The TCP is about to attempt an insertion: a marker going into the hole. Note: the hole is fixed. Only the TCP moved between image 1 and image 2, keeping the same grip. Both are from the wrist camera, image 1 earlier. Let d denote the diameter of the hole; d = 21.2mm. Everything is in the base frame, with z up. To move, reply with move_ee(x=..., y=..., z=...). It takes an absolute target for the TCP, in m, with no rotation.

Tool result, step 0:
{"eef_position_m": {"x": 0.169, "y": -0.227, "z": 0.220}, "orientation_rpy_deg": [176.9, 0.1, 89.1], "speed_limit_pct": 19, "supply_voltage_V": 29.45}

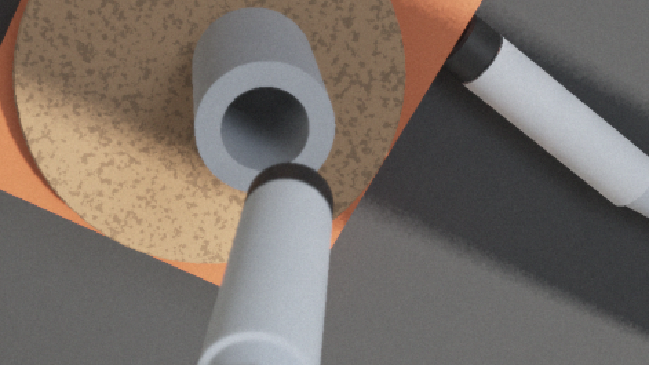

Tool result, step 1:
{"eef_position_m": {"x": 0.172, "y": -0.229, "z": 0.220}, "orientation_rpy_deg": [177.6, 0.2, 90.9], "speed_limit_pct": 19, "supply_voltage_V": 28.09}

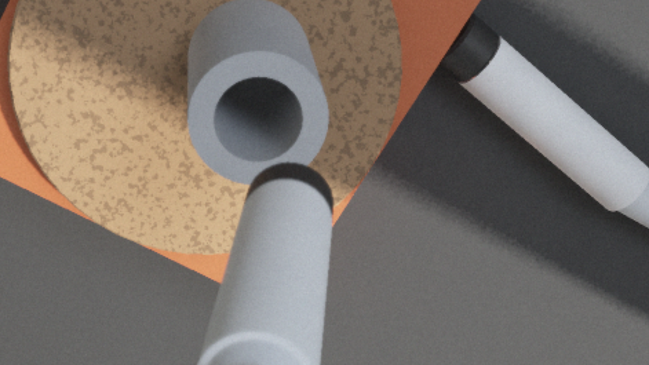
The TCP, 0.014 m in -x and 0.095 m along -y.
move_ee(x=0.158, y=-0.324, z=0.220)
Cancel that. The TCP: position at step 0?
{"x": 0.169, "y": -0.227, "z": 0.220}
